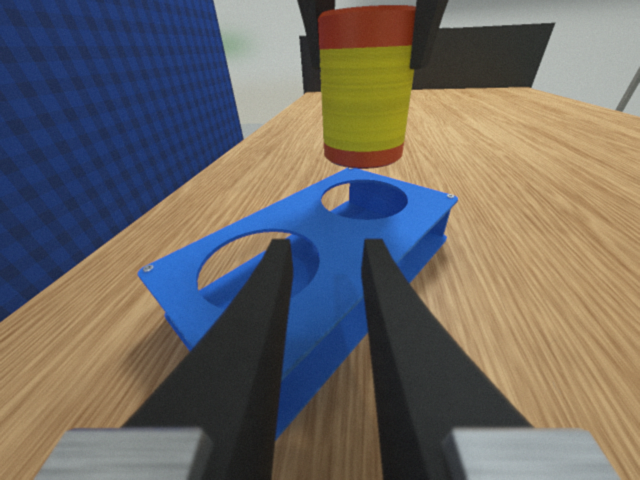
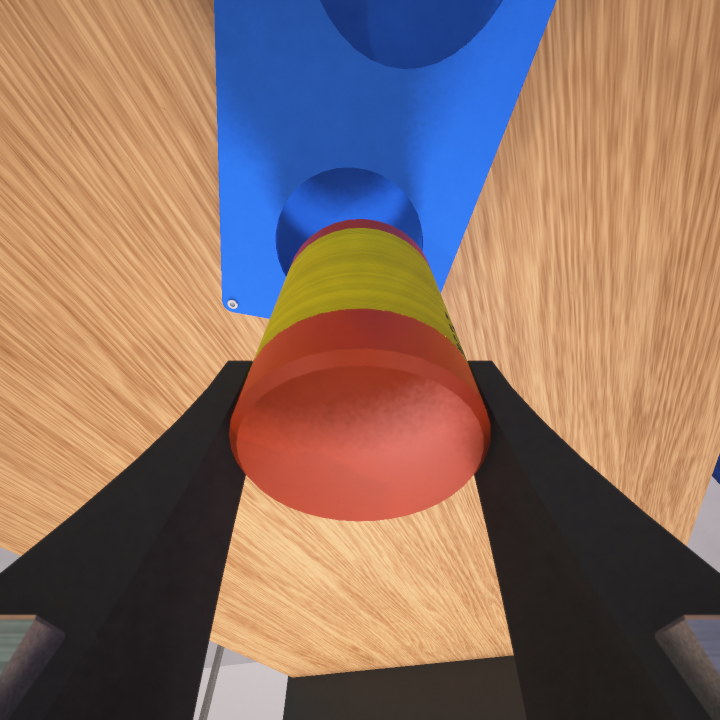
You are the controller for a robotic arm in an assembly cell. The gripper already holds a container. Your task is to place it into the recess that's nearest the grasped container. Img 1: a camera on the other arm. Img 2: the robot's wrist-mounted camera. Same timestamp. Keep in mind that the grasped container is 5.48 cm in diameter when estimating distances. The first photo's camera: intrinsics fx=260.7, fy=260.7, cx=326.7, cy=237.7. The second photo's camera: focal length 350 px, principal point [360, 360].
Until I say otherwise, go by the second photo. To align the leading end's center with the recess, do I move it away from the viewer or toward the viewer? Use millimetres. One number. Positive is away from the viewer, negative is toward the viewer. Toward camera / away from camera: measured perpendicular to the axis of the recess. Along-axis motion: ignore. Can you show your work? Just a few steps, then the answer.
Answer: The second photo: leading end at [360, 291], recess at [349, 249]
The first photo: leading end at [362, 155], recess at [363, 196]
Let g be the gap along the axis, d the offset away from the second photo's camera, and s the offset to the right in the second photo
s ≈ 4.9 mm
In the second photo it looks 14.8 mm out along the axis: 0.35 g + 0.94 d - 0.04 s = 14.8
In the first photo it looks 29.1 mm out along the axis: 0.89 g + 0.42 d + 0.19 s = 29.1
Solving: g = 29.3 mm, d = 5.1 mm
So: -5.1
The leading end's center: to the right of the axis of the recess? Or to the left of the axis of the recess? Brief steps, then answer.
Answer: Leading end at [360, 291], recess at [349, 249]
Gap along the axis ≈ 29.3 mm
Pushed straight in, it lands at [360, 261]
Its miss has a component of 10.9 px to the right
Scale that way ≈ 2.24 px/mm
Offset = 10.9 / 2.24 = 4.9 mm
So: right
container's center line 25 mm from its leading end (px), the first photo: [364, 117]
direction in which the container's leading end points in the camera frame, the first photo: [0.04, 0.81, 0.59]
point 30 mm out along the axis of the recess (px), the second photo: [347, 279]
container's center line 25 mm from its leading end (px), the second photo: [360, 325]
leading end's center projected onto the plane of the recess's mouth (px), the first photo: [360, 192]
